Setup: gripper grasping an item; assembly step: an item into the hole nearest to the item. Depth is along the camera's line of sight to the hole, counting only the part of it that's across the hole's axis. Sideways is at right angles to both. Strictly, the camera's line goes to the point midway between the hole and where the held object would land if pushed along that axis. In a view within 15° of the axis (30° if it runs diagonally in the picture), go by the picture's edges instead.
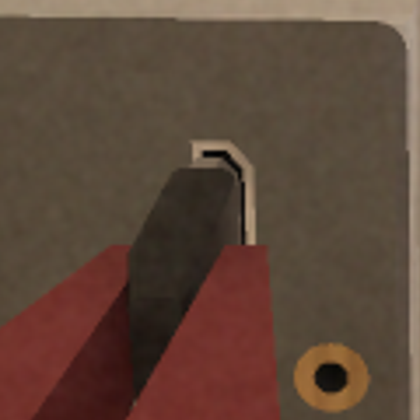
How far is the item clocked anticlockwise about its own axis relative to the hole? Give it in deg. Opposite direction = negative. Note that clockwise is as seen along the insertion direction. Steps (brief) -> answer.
Across its tip, its midline runs from x=199, y=216 to x=241, y=216
Matched to the hole, that would run from x=199, y=216 to x=241, y=217
So it's rolled about 1° anticlockwise
So: +1
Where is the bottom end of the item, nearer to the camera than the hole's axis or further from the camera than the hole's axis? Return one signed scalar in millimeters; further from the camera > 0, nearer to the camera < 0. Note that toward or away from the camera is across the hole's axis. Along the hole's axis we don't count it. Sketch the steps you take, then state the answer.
Tip at x=220, y=216, hole at x=224, y=208
Gap along the axis ≈ 15.9 mm
Pushed straight in, it lands at x=241, y=167
Its miss has a component of 45.1 px nearer to the camera
Scale that way ≈ 7.98 px/mm
Offset = 45.1 / 7.98 = 5.7 mm
So: -5.7
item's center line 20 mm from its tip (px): x=188, y=290
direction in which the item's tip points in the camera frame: [0.00, -0.30, 0.95]
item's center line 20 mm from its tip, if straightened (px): x=188, y=290
